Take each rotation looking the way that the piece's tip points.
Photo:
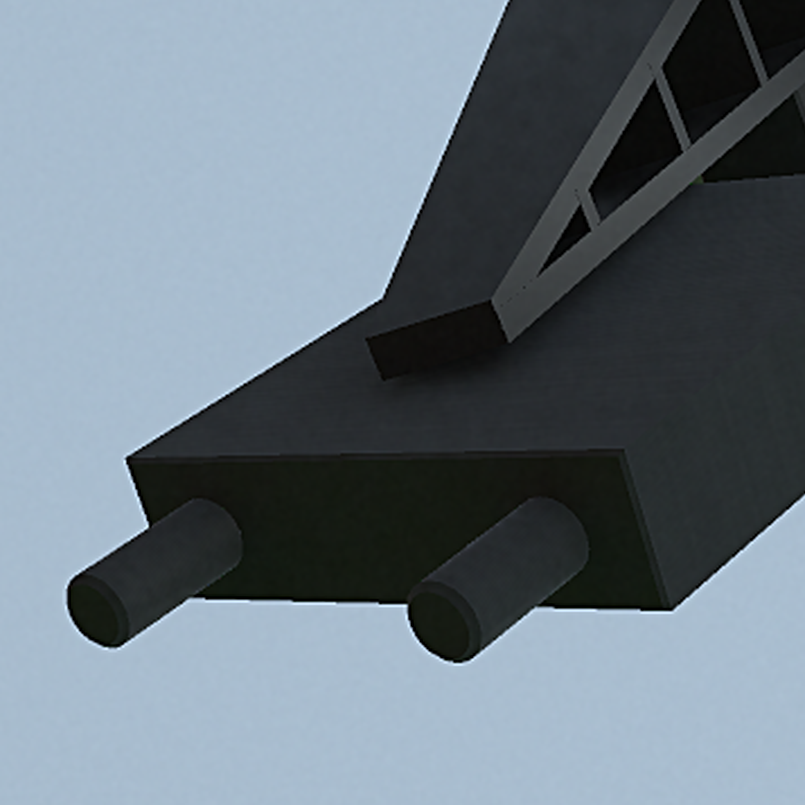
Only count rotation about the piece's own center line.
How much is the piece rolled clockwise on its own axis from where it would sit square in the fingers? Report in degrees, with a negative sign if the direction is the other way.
-7
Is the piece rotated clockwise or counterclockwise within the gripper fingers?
Counterclockwise
